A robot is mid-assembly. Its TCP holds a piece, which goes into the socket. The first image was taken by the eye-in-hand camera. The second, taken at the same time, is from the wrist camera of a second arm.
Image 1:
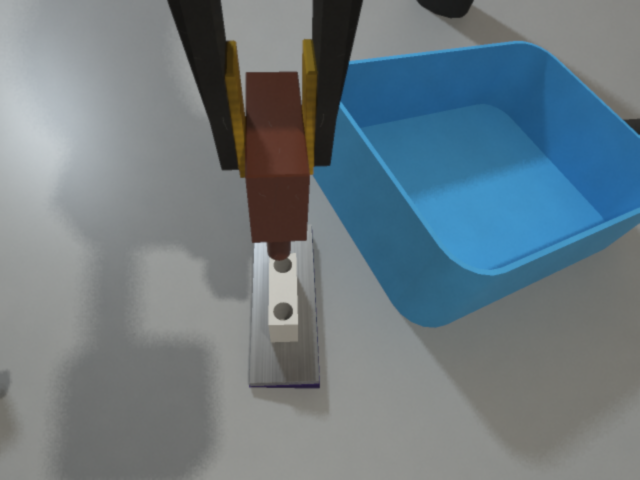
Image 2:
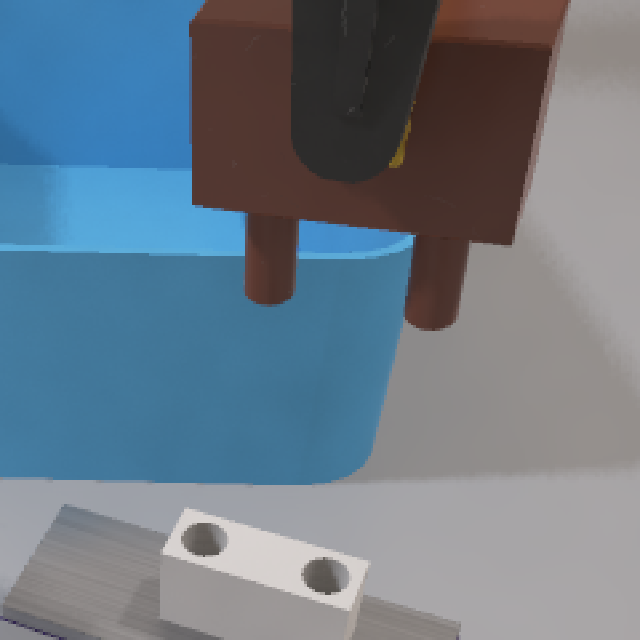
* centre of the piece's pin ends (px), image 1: [277, 223]
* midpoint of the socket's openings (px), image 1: [283, 287]
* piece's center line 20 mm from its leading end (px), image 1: [276, 176]
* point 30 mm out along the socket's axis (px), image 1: [280, 247]
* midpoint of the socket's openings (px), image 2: [264, 557]
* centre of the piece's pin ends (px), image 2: [348, 305]
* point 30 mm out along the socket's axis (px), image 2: [280, 425]
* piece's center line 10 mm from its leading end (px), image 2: [354, 239]
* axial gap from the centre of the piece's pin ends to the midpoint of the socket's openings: 54.0 mm
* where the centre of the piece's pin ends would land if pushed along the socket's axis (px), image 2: [304, 570]
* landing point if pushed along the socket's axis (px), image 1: [282, 302]
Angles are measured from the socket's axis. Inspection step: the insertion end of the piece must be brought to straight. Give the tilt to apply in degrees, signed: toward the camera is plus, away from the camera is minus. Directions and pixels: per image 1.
-3°
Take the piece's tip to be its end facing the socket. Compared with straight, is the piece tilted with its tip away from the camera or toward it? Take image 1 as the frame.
It's tilted with its tip toward the camera.
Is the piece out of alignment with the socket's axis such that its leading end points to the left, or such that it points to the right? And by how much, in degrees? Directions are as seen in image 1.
left, 1 degree
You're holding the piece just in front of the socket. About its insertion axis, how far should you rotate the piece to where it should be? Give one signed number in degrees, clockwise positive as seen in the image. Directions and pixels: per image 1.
+2°
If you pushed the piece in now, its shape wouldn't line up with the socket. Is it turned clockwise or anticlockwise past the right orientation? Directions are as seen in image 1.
It's turned anticlockwise past it.
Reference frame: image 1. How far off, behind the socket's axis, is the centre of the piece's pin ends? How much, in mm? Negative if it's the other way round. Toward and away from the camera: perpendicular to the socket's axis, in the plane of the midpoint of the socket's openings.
-7.0
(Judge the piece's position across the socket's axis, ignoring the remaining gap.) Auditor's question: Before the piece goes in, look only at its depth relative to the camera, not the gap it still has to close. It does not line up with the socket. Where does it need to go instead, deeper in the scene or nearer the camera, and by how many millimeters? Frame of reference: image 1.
Deeper in the scene, 7.0 mm
